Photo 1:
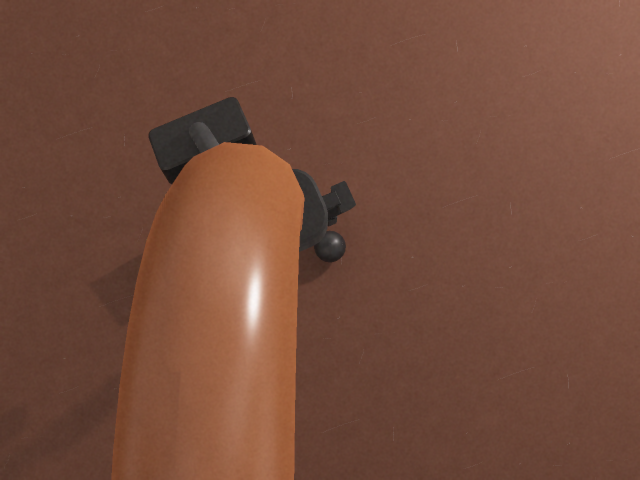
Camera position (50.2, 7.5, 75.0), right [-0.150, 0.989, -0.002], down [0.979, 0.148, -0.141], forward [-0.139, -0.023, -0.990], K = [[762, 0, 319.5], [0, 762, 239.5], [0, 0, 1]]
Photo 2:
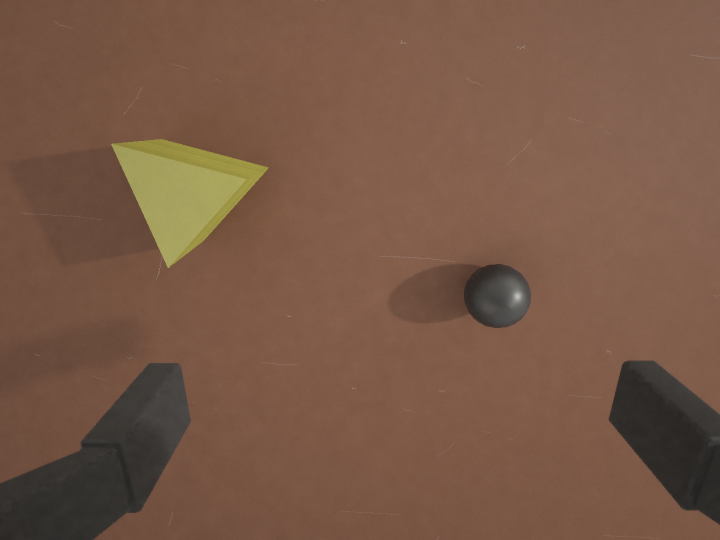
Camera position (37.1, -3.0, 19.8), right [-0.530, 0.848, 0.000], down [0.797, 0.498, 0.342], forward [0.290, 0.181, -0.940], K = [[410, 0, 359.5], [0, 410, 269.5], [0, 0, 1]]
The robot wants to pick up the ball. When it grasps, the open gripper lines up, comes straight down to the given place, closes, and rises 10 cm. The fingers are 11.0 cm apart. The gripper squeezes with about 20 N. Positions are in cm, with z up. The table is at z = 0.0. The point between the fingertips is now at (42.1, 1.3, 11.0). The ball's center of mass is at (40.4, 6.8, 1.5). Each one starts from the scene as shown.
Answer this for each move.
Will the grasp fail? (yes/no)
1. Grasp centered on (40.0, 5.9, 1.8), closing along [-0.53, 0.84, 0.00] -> no
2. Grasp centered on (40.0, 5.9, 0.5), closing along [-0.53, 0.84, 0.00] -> no
